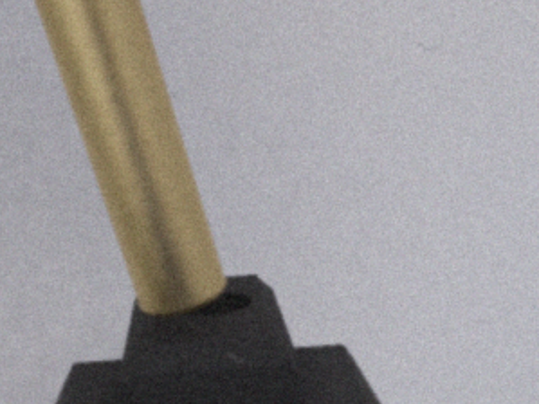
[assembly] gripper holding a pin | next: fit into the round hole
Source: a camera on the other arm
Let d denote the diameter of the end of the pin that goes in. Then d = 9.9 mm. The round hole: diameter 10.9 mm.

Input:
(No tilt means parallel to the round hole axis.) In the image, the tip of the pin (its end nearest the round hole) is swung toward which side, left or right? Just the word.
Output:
right
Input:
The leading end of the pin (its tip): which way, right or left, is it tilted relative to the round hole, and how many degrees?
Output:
Right, 13°
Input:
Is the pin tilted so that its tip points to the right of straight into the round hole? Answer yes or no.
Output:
yes
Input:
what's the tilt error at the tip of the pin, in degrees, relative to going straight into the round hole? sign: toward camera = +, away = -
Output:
-6°
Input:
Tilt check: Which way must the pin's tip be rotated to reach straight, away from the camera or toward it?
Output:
The tip must be rotated 6° toward the camera.
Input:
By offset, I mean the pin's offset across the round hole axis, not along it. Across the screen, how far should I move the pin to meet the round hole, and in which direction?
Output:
2.6 mm to the right
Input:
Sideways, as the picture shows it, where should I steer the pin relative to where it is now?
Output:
Further right
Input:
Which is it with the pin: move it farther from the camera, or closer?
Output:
Move it farther from the camera, 10.4 mm.
